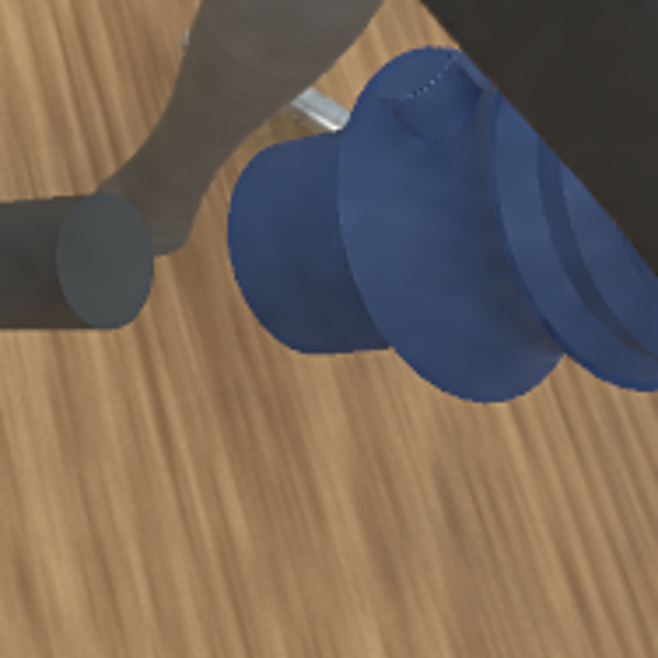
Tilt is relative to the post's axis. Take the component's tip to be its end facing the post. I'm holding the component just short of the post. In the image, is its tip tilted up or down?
Down
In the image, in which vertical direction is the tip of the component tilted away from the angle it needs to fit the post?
Down
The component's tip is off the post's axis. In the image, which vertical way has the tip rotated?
Down
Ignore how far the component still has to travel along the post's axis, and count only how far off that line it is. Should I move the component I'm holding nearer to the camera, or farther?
I should move it nearer.
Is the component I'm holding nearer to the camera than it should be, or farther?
It's farther than it should be.
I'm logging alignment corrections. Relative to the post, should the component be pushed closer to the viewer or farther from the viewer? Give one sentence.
It should be pushed closer to the viewer.
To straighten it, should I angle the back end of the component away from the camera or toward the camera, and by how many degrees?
Away from the camera, 3 degrees
